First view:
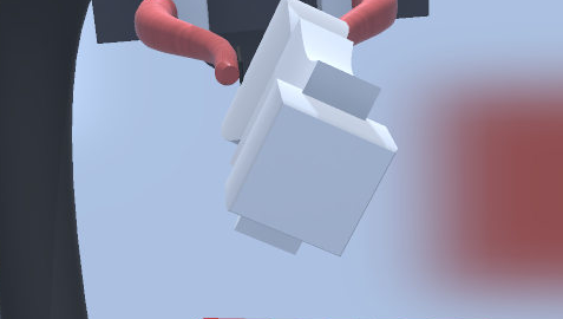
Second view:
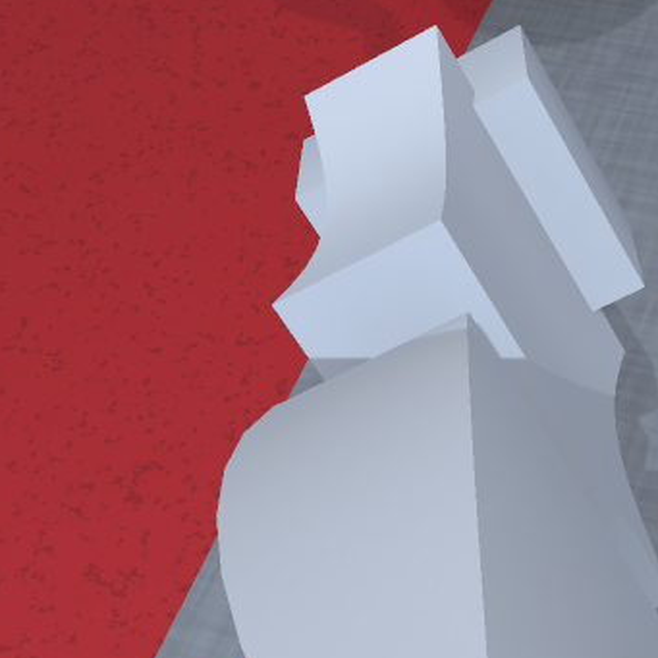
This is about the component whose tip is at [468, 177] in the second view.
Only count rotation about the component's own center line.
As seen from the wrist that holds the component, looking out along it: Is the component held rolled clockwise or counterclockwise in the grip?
Counterclockwise

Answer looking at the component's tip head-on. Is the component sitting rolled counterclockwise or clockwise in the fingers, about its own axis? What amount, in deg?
Clockwise, 29°

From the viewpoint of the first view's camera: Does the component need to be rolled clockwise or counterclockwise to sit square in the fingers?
Counterclockwise

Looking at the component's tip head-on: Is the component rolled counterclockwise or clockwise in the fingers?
Clockwise
